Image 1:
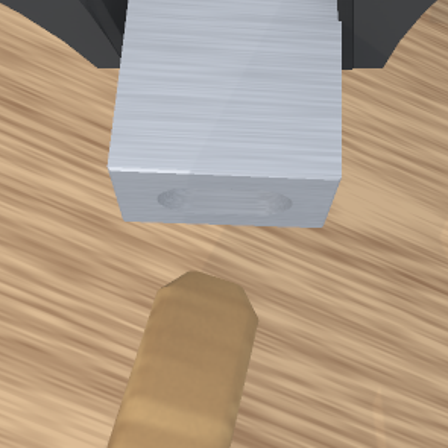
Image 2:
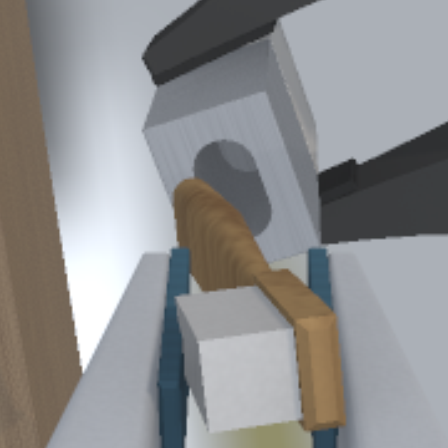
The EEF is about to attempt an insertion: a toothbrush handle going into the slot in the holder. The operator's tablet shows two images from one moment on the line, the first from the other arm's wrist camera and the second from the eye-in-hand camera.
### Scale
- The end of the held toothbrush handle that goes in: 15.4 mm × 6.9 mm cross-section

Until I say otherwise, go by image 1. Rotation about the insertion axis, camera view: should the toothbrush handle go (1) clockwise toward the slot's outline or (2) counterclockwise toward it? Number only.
2
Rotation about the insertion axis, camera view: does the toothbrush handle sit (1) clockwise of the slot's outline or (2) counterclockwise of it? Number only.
1
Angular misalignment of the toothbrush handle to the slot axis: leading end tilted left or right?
Right
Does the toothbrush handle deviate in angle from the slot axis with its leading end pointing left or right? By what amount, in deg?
Right, 10 degrees
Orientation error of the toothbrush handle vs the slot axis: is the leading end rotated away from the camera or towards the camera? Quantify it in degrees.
Away, 16 degrees
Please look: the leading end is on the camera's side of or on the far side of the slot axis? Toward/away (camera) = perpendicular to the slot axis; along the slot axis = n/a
Far side
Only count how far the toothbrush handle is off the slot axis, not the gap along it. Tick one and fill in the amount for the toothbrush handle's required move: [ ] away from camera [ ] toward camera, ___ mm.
Toward camera, 6.4 mm
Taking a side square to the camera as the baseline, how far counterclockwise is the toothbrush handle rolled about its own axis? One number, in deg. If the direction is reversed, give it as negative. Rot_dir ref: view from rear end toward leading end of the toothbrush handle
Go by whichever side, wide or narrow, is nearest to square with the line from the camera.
-9
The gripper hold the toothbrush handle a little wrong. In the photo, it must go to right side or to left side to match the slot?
Right side
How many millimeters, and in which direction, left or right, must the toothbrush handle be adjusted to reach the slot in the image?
0.9 mm, right
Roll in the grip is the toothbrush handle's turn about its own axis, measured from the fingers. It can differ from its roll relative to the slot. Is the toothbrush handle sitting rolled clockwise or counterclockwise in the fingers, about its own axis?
Counterclockwise
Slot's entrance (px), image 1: [225, 202]
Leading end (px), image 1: [214, 283]
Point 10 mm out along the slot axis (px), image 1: [221, 269]
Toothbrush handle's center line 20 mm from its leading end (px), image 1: [178, 416]
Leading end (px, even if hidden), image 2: [192, 219]
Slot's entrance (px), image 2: [232, 190]
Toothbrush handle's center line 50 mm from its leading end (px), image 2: [236, 271]
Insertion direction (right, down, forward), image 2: [0.04, -0.43, 0.90]
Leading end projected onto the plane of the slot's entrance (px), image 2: [197, 196]
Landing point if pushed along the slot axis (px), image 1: [218, 215]
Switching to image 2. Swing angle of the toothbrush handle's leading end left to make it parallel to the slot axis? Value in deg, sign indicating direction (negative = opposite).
-9
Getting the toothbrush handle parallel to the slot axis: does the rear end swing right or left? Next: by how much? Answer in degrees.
Left, 9 degrees
